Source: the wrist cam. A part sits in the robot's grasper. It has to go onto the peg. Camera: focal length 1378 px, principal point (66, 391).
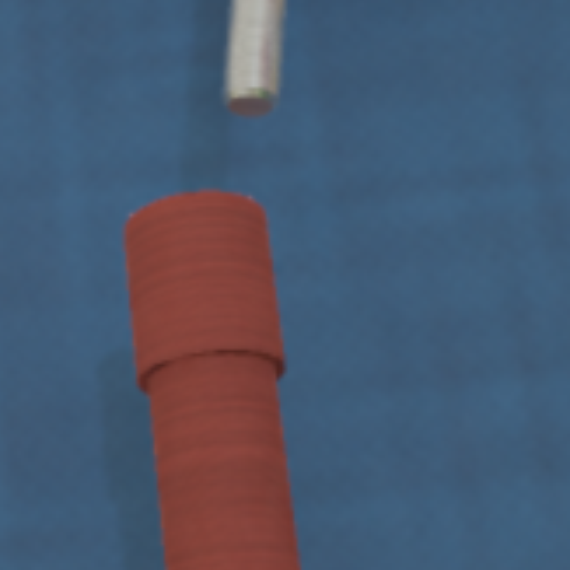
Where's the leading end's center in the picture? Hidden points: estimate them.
(194, 223)
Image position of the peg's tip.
(250, 106)
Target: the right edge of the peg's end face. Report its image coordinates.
(272, 108)
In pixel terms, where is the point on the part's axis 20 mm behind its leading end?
(215, 417)
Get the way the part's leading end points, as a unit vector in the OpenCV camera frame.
[-0.07, -0.94, 0.33]
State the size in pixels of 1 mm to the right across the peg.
10.9
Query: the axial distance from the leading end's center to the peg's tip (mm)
8
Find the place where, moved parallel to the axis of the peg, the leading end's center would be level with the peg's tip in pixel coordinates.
(200, 151)
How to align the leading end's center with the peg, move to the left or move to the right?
right
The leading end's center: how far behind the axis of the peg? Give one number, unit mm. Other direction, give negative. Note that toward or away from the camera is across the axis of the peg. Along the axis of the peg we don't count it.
10
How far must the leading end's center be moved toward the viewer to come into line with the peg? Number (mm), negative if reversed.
10
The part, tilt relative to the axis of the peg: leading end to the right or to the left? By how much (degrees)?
10 deg left
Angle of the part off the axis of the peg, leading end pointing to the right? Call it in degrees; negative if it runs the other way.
-10
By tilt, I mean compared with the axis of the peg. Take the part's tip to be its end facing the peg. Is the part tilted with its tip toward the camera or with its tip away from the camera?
It's tilted 3° with its tip away from the camera.
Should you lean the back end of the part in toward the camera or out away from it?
away
